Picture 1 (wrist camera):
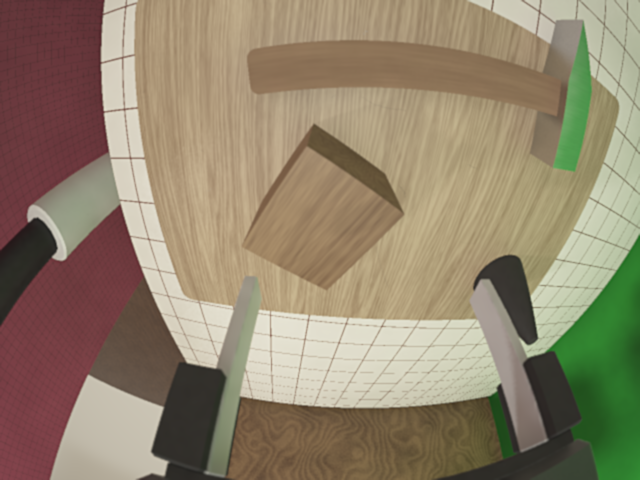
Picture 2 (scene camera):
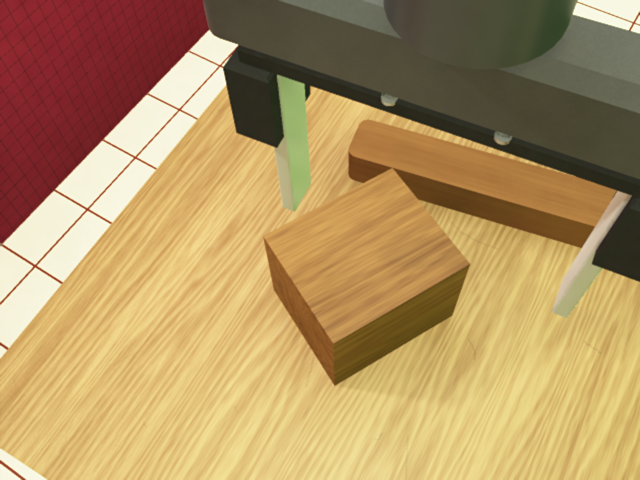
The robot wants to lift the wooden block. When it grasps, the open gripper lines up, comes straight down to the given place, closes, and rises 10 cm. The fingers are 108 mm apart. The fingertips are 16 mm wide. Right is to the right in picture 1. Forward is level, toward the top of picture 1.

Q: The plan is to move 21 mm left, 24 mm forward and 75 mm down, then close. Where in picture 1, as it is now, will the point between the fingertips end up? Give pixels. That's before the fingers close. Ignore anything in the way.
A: [330, 178]

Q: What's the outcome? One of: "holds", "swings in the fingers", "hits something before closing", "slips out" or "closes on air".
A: holds

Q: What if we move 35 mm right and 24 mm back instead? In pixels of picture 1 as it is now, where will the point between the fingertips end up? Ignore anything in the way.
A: [429, 320]

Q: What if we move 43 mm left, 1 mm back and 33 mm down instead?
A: [291, 249]

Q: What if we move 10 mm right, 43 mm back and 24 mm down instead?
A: [375, 309]

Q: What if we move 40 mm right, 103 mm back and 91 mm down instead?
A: [388, 294]
